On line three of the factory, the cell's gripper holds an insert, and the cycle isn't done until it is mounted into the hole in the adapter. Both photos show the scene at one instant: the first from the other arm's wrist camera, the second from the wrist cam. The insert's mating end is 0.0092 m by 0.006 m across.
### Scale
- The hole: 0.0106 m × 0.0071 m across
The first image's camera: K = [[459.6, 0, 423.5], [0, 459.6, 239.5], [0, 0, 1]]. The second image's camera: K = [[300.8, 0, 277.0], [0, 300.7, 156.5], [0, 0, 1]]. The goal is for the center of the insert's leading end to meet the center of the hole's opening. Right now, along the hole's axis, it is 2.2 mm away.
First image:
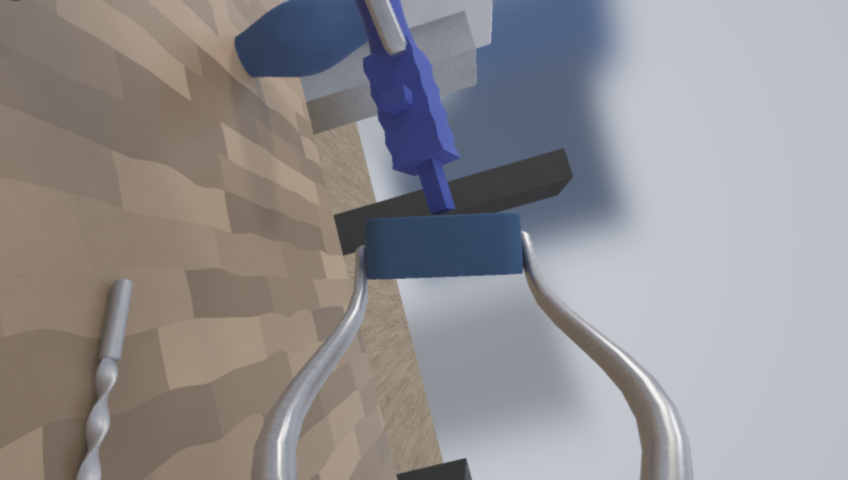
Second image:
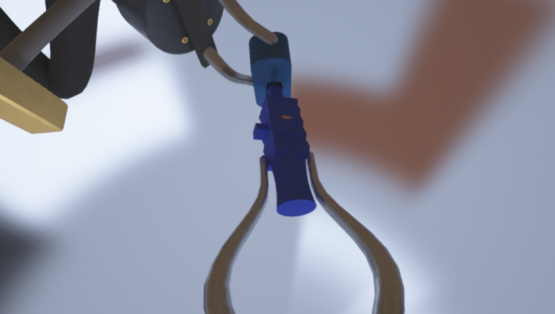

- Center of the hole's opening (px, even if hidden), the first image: (442, 218)
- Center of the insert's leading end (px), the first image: (442, 211)
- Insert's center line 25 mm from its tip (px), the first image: (420, 138)
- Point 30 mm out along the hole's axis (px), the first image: (438, 125)
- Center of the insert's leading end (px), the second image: (274, 89)
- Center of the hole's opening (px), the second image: (274, 86)
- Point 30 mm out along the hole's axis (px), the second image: (279, 130)
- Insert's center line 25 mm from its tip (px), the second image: (279, 119)
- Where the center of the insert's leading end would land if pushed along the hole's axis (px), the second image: (273, 86)
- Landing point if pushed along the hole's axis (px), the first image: (442, 218)
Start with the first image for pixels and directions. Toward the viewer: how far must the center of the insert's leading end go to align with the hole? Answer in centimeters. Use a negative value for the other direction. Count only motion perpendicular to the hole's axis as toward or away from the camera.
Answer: 0.0
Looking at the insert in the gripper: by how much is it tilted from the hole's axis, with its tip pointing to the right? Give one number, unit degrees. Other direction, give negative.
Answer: 14
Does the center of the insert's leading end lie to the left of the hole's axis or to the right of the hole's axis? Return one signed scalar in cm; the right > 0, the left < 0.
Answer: 0.0
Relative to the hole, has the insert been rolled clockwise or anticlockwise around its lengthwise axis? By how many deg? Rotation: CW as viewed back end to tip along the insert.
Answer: 19° clockwise
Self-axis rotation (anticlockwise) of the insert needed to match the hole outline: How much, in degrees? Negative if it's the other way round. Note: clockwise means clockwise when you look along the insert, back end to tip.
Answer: 19
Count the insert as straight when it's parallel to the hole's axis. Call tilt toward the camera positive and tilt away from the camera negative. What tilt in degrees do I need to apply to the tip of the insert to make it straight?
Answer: -3°
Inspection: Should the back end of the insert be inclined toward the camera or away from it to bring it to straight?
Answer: The back end should be inclined 3° toward the camera.
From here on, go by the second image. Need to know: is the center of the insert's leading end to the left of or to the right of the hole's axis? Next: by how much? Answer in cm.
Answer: 0.0 cm
